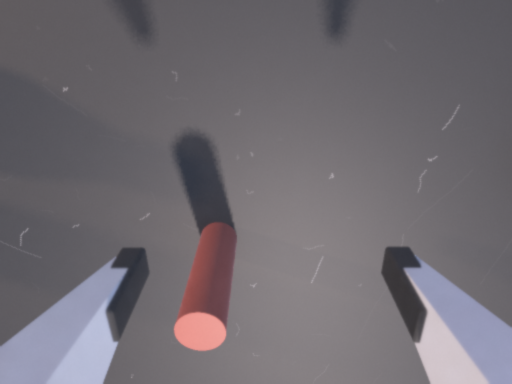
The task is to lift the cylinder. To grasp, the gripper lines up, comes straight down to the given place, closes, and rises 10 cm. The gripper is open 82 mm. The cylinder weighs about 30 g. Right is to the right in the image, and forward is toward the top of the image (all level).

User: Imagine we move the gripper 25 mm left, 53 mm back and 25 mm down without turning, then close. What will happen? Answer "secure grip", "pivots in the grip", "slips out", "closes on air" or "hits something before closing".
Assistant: secure grip
